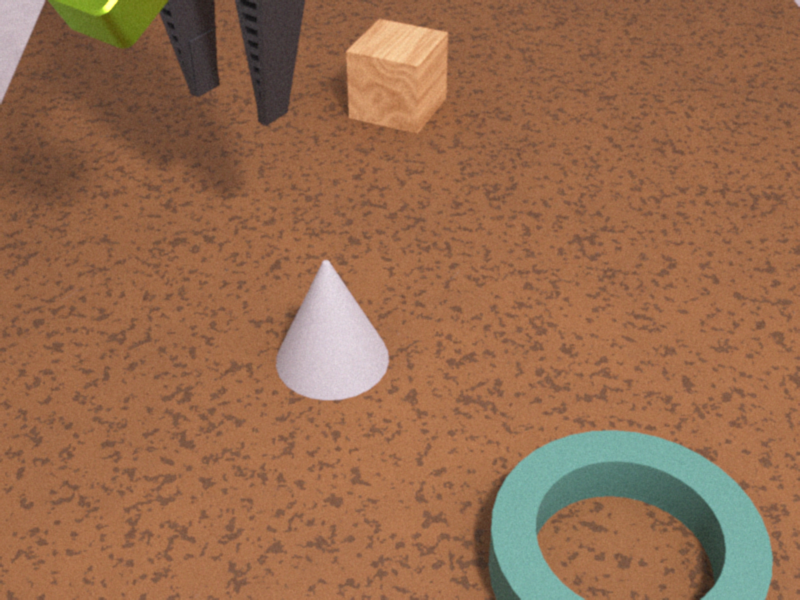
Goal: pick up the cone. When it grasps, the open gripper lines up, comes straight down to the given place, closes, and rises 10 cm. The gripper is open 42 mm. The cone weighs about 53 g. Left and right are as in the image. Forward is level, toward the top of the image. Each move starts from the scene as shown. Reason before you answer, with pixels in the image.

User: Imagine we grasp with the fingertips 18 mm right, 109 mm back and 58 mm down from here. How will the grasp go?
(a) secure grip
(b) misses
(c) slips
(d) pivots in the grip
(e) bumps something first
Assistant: Open fingertips: (231, 308) and (297, 343)
Their height above the table: 39 mm
Way in: clear.
Between the pads: nothing. They close 11 mm to the side of it.
Answer: b

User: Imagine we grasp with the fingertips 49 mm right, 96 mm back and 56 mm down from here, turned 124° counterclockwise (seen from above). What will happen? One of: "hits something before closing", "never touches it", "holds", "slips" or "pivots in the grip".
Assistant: Open fingertips: (324, 335) and (333, 278)
Their height above the table: 40 mm
Way in: clear.
The fingers overlap it by 24 mm from their tips.
Width at the pads: 22 mm
Once gripped, the pads press on it about 25° from head-on.
Weight: about 53 g
Center of mass: (330, 335), 0 mm horizontally from the middle of where it's gripped
The pads can hold that.
Answer: holds

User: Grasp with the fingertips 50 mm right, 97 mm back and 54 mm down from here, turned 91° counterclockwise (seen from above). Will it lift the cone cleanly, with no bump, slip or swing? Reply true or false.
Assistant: Open fingertips: (302, 327) and (357, 280)
Their height above the table: 42 mm
Way in: clear.
The fingers overlap it by 21 mm from their tips.
Width at the pads: 20 mm
Once gripped, the pads press on it about 25° from head-on.
Weight: about 53 g
Center of mass: (330, 335), 3 mm horizontally from the middle of where it's gripped
The pads can hold that.
Answer: true

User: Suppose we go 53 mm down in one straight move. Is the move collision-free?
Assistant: Path of the gripper's tip: (238, 103) to (248, 187)
Height above the table: 96 mm to 44 mm
Nothing is in the way.
Answer: Yes

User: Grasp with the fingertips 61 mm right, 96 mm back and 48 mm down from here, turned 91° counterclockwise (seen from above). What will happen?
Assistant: Open fingertips: (325, 315) and (379, 269)
Their height above the table: 48 mm
Way in: clear.
The fingers overlap it by 9 mm from their tips.
They meet a corner or a slope.
That's too steep for friction to hold.
Answer: It slips out as the fingers close.

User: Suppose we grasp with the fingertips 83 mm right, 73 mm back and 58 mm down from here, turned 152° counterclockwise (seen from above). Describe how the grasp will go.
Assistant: Open fingertips: (381, 254) and (416, 302)
Their height above the table: 39 mm
Way in: clear.
Between the pads: nothing. They close 19 mm to the side of it.
Answer: The fingers miss it, and close on air.
